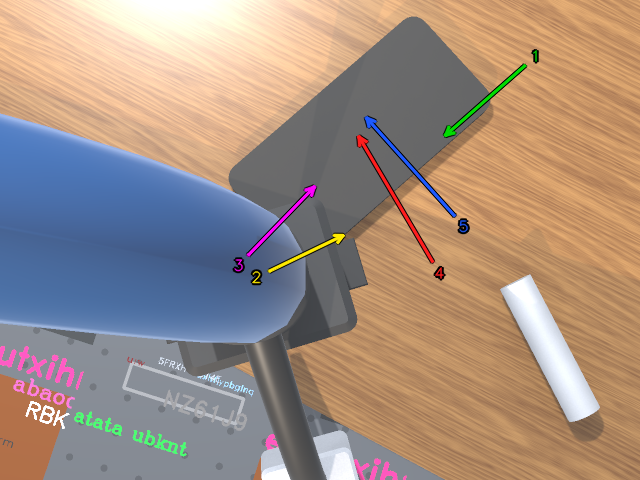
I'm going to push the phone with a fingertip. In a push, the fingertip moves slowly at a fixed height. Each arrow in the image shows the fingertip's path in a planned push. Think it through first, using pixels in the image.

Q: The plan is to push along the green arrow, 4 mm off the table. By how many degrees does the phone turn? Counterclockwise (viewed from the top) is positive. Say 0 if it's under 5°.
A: Center of mass: [359, 139]
Path: [524, 65] to [445, 135]
Looking along the push, its line passes 33 mm left of the center of mass.
Pushing on the left turns it clockwise.
Answer: -10
